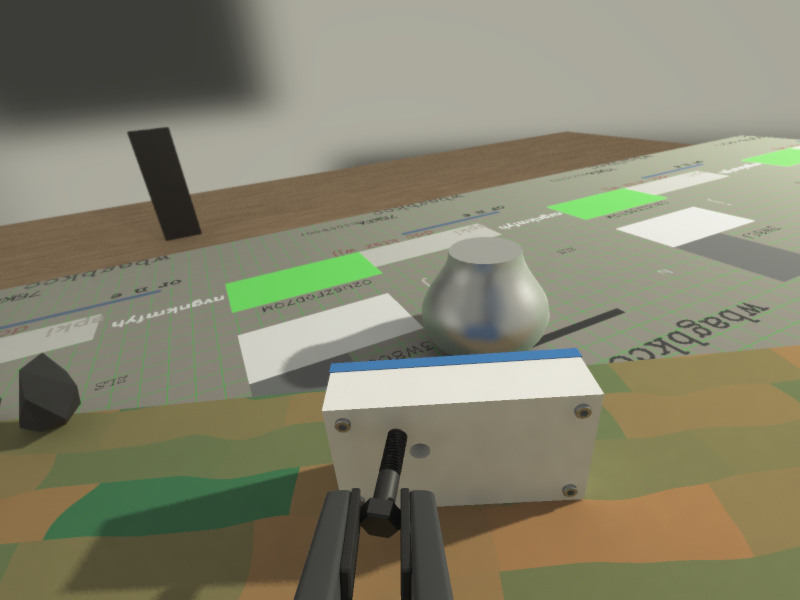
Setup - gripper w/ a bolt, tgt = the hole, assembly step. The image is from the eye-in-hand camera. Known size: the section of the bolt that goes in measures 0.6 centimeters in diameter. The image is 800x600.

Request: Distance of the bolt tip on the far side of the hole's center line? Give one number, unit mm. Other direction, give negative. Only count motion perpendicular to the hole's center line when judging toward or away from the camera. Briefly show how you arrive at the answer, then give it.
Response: Tip at [397, 434], hole at [420, 451]
Gap along the axis ≈ 3.7 mm
Pushed straight in, it lands at [397, 425]
Its miss has a component of 26.0 px closer to the camera
Scale that way ≈ 2.39 px/mm
Offset = 26.0 / 2.39 = 10.9 mm
Answer: -10.9

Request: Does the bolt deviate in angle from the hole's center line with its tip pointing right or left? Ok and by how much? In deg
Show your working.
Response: Tip at [397, 434]
20 mm back along its center line: [384, 498]
If it were straight, that would be at [397, 495]
The difference has a component of 13.2 px left
At about 3.99 px/mm, that's 13.2 / 3.99 = 3.3 mm
Its back end leans asin(3.3 / 20) = 9° that way, so its tip points right
Answer: Right, 9°

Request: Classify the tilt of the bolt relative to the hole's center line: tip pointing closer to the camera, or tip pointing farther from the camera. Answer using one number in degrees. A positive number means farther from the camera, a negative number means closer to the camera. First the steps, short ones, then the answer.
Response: If it were straight, the bolt would be seen about 46° from end-on
It's seen about 51° from end-on
Its back end leans 51 - 46 = 5° farther from the camera, so its tip points closer to the camera
Answer: -5
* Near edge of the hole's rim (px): [420, 443]
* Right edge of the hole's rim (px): [430, 450]
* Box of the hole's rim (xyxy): [409, 443, 430, 458]
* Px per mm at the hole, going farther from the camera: 2.3
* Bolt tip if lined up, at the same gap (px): [420, 460]
